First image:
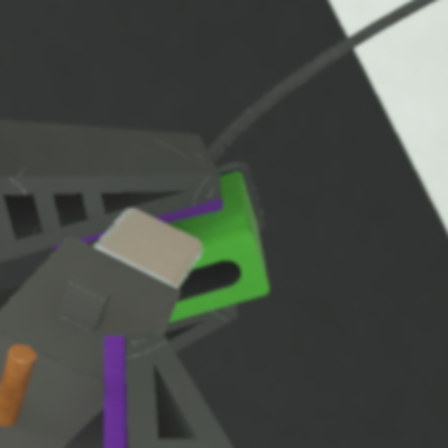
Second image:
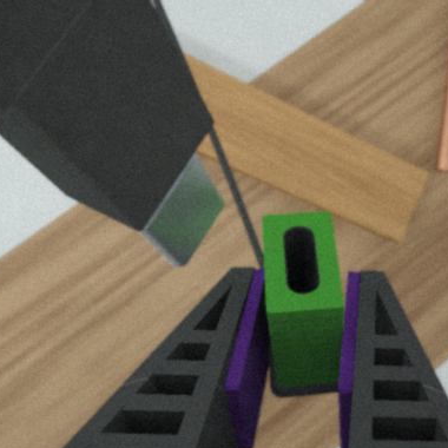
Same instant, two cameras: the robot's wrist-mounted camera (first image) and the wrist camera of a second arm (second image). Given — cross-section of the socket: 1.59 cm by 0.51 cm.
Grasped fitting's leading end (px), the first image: (163, 231)
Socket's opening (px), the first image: (194, 282)
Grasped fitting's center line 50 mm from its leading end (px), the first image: (21, 412)
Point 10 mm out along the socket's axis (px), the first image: (197, 316)
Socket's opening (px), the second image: (300, 258)
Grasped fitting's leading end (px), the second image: (198, 231)
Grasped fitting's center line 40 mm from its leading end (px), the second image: (53, 46)
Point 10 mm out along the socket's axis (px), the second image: (297, 214)
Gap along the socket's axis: 8 mm
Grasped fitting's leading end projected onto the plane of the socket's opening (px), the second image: (207, 267)
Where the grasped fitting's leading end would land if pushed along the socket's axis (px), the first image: (162, 205)
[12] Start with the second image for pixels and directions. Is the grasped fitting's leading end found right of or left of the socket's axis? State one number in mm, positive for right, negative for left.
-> -16
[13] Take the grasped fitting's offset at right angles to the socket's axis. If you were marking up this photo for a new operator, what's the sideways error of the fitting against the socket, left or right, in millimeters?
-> Left, 16 mm
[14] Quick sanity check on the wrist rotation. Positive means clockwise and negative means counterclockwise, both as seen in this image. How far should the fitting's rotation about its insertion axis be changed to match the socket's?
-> -36°
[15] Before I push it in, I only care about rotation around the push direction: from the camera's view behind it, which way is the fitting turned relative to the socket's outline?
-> Clockwise
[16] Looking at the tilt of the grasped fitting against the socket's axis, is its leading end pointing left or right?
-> Right
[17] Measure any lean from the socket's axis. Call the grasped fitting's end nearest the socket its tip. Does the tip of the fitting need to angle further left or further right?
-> Further left
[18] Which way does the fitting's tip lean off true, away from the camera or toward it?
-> Away
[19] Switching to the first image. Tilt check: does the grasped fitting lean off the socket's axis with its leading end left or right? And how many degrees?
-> Right, 21°
